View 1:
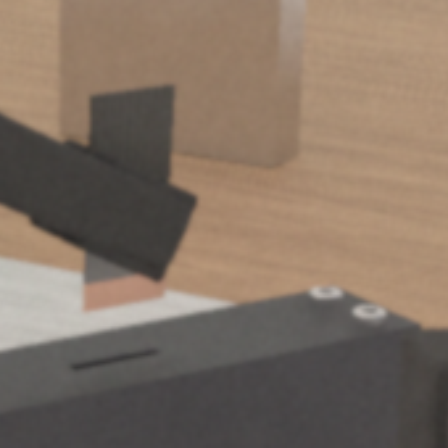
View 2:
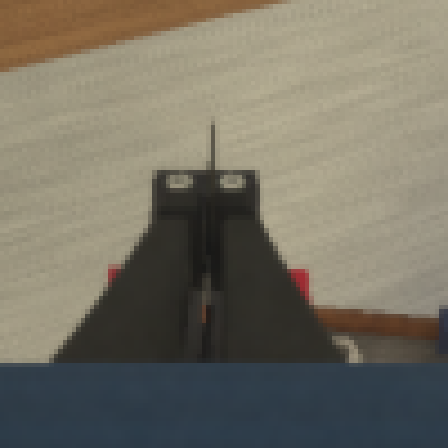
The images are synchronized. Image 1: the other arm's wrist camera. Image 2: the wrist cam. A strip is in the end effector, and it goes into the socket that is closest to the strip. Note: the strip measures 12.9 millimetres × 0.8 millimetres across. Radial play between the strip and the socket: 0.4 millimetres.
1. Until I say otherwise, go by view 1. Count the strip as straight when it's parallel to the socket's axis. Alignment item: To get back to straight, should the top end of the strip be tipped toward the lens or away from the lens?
The top end should be tipped 3° away from the lens.
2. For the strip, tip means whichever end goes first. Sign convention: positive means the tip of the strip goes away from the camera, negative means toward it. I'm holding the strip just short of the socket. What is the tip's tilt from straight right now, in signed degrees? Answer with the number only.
3
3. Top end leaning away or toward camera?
toward
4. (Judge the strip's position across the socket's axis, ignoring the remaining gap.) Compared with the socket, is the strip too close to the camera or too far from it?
Too far
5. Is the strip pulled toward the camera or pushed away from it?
pushed
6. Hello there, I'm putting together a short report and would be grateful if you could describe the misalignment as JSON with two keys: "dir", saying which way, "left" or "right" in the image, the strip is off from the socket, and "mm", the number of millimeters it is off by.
{"dir": "right", "mm": 1.1}
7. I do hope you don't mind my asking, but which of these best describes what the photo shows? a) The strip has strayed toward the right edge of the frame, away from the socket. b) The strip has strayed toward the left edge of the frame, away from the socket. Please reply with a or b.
a
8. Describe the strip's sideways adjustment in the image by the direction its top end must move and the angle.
Left, 2°
